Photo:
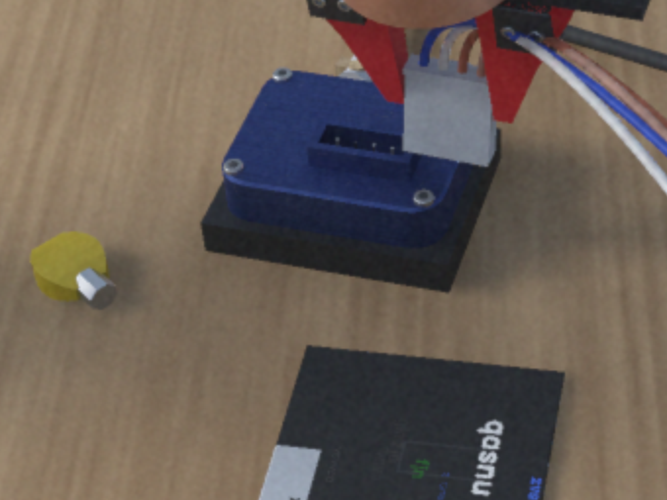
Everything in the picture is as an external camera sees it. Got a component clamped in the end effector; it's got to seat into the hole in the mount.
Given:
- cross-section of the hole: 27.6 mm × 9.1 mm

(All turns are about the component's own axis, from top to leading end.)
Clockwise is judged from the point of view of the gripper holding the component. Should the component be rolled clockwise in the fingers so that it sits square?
Yes
